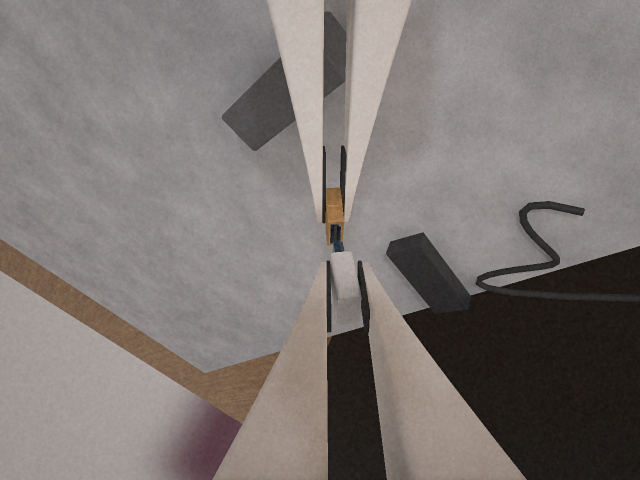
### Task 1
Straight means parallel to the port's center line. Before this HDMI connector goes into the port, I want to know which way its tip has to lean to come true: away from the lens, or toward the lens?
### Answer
Toward the lens
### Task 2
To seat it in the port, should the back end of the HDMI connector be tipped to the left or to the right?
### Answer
left
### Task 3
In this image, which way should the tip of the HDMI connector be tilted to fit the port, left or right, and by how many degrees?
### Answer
Right, 4 degrees
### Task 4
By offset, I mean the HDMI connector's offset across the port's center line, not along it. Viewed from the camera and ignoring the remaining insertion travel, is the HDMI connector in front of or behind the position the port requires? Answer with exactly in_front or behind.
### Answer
in_front
